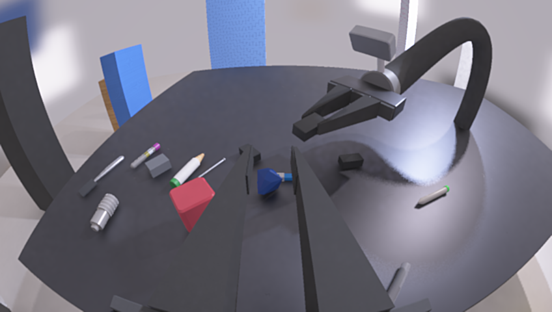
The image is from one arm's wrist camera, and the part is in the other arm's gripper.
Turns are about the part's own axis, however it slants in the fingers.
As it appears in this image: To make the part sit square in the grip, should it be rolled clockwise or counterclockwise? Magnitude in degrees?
counterclockwise, 7°
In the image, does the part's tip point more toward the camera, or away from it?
toward
